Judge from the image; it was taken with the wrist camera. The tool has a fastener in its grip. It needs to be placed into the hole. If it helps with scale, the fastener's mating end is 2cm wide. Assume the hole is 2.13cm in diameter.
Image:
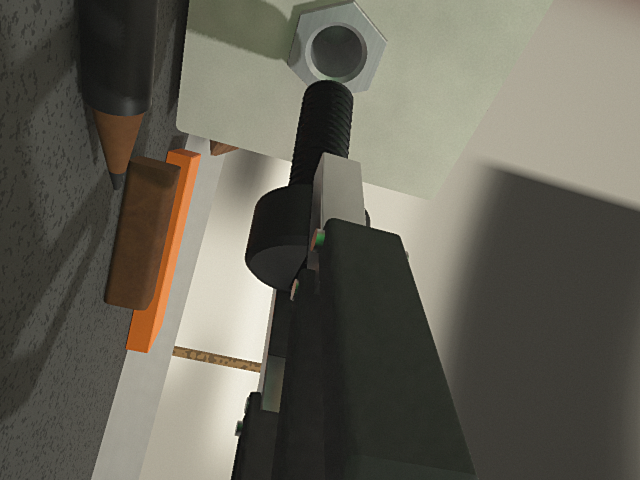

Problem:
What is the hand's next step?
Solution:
Swing the fastener's back end 4° to the right and 16° nearer to the camera, pivoting on its leading end. Shift the fastener 2 mm to the right and 9 mm nearer to the camera. Then slide it straight in.
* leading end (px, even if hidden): (328, 98)
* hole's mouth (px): (336, 54)
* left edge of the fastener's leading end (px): (305, 96)
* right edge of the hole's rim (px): (362, 55)
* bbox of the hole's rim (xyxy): [310, 27, 362, 79]
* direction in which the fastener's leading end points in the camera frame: [0.10, -0.85, 0.51]
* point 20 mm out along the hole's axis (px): (335, 75)
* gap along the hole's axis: 21 mm
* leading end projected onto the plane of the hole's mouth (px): (329, 75)
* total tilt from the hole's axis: 17°
